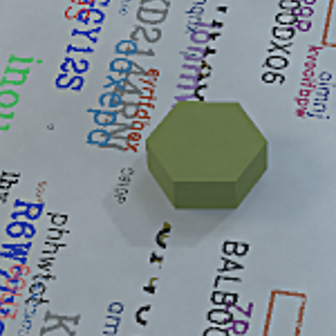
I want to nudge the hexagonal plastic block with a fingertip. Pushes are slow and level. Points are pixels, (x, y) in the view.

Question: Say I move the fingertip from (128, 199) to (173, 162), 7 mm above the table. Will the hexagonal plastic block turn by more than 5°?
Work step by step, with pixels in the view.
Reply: In the view, it goes mostly right.
The center of mass is at (206, 154). Projected to the push's height, it's at (207, 159).
The push's line passes above the center of mass.
Pushing right, above the center of mass, turns it clockwise.
Answer: Yes
